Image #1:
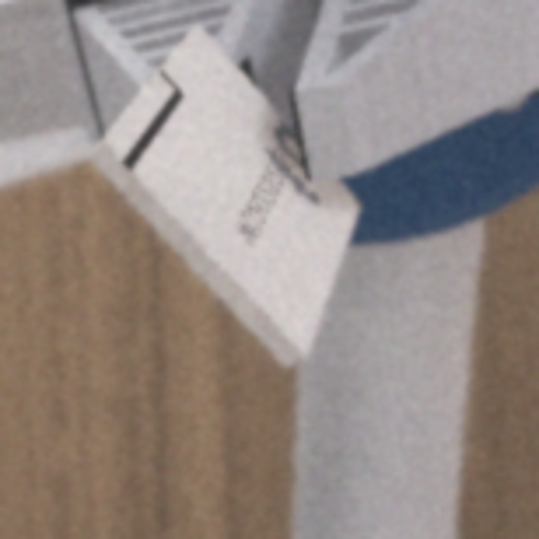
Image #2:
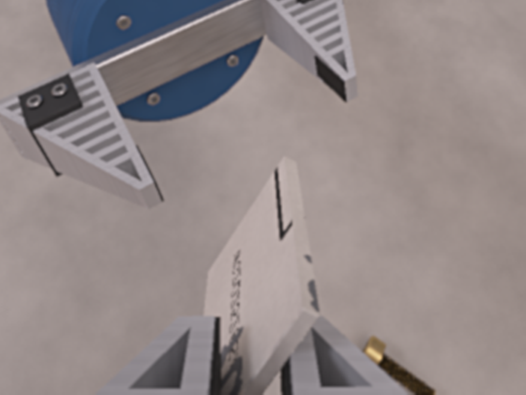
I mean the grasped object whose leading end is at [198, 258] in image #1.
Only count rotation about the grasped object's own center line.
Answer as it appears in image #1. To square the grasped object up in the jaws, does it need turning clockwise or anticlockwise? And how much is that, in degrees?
30.2 deg clockwise
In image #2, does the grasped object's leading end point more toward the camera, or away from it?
away
